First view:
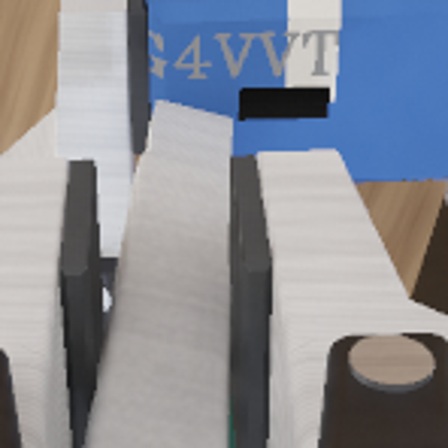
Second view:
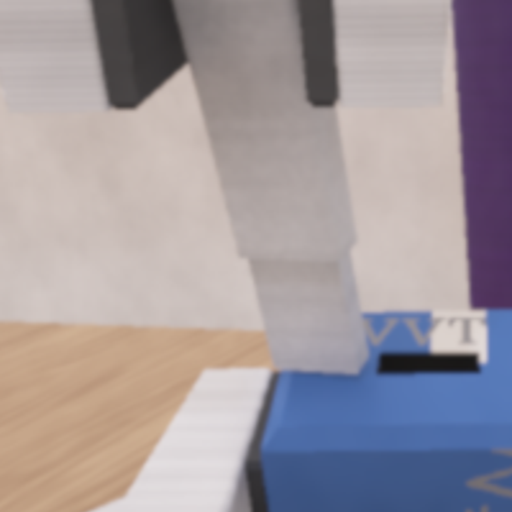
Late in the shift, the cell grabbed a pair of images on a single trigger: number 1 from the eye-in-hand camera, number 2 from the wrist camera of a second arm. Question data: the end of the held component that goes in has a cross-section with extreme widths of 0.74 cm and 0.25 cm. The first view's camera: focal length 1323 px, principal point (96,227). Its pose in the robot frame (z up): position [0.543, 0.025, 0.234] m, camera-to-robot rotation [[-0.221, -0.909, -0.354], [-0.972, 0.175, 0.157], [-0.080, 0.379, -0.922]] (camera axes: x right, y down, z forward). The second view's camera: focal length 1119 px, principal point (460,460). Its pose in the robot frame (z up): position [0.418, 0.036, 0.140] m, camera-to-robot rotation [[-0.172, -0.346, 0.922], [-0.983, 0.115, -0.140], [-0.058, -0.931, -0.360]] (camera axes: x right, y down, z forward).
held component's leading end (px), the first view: (191,118)
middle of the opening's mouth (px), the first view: (283,103)
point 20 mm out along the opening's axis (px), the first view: (305,233)
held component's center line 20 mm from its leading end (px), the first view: (177,248)
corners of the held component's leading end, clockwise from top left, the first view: (156,98), (233,118), (226,139), (150,119)
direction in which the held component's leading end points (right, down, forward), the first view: [0.12, -0.59, 0.80]
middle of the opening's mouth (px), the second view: (428,362)
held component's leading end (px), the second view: (321,363)
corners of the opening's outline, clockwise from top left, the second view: (378,352), (480,351), (480,373), (376,374)
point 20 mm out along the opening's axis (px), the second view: (419,121)
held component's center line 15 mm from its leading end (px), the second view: (285,187)
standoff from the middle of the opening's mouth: 0.6 mm
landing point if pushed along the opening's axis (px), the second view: (322,370)
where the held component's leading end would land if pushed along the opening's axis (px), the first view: (191,115)
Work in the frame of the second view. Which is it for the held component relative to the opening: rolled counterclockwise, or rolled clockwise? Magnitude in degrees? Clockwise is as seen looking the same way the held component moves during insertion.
15.6° clockwise
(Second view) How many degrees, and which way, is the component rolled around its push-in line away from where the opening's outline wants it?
15.6° clockwise.
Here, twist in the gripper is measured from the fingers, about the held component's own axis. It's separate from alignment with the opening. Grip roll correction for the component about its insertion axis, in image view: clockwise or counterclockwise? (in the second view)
counterclockwise
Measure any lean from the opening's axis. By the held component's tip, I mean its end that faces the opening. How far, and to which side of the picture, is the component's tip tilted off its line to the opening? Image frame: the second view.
5.1° to the right
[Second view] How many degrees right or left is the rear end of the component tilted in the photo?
5.1° left.
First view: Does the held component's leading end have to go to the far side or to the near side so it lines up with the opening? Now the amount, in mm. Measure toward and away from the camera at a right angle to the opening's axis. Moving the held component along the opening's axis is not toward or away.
0.1 mm to the near side
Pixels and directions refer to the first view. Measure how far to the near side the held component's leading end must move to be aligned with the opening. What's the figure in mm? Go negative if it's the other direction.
0.1
